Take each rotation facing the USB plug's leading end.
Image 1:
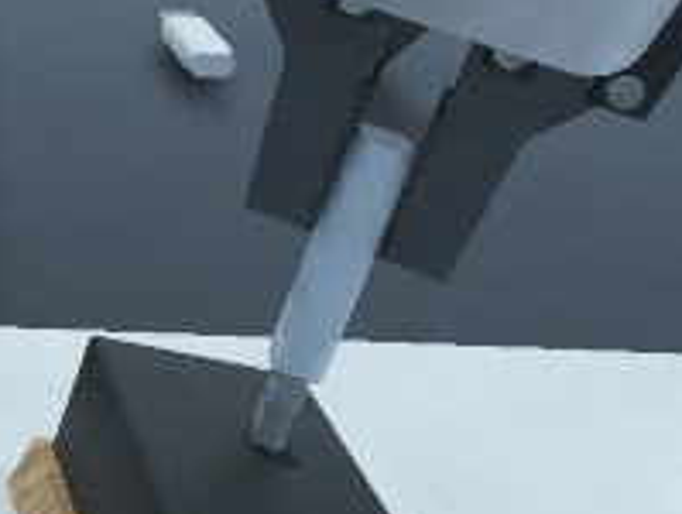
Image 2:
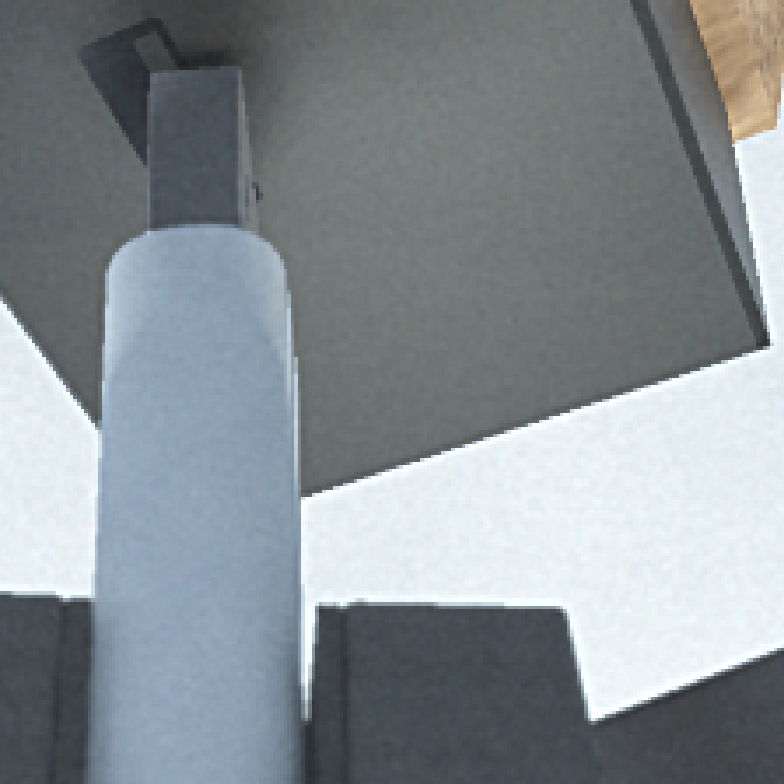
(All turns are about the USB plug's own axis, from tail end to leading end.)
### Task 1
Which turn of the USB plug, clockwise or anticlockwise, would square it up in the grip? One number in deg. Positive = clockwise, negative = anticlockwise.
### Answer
-7

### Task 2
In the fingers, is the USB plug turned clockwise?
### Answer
Yes
